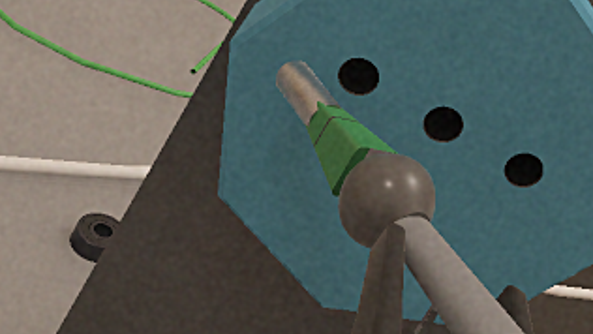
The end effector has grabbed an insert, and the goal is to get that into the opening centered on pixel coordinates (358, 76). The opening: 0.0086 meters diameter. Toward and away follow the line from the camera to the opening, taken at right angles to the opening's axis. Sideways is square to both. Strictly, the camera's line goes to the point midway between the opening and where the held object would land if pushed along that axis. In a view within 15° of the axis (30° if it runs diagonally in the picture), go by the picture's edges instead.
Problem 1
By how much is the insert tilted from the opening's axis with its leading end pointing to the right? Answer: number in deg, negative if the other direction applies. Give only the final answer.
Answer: -34
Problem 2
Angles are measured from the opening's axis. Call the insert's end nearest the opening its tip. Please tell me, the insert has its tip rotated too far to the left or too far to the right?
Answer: Too far to the left.
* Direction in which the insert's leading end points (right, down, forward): [-0.52, -0.50, 0.69]
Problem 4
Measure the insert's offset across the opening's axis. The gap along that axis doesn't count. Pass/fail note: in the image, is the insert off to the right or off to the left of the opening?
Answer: Off to the left
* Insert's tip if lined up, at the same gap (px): [354, 91]
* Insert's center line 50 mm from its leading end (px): [406, 227]
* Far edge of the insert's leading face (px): [286, 91]
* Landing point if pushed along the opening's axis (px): [298, 61]
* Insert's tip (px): [292, 75]
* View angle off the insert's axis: 40 deg
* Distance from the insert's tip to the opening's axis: 13.6 mm
